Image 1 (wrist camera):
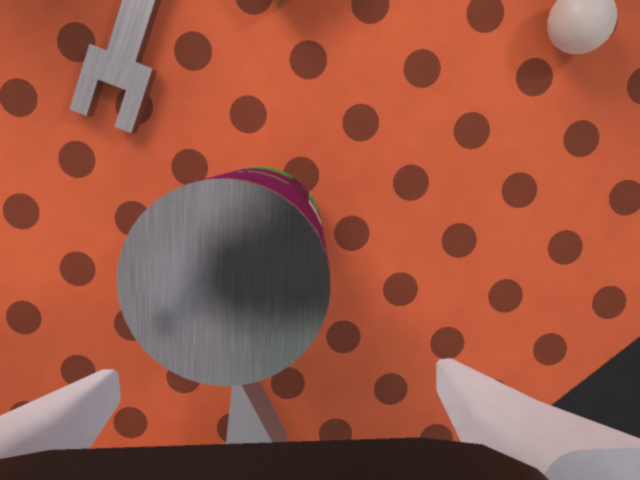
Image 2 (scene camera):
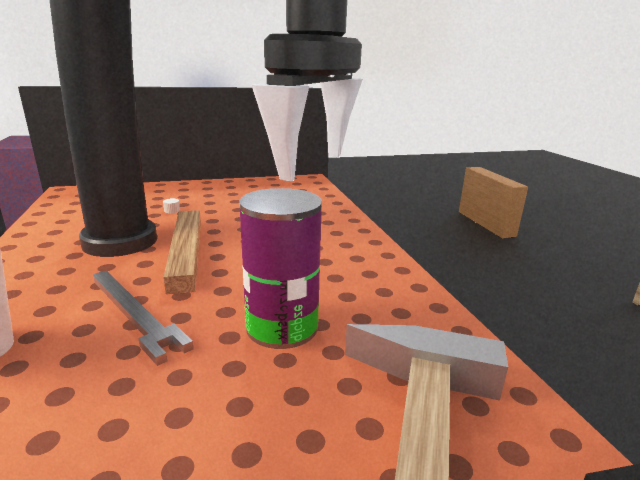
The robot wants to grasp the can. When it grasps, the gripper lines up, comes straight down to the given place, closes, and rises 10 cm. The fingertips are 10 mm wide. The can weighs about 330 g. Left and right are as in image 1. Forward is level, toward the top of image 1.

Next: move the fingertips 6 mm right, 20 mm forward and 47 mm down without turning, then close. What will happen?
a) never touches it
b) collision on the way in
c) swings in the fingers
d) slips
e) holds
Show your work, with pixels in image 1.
Open fingertips: [180, 272] and [423, 264]
Their height above the table: 101 mm
Way in: a finger hits the can at [162, 275].
Answer: b
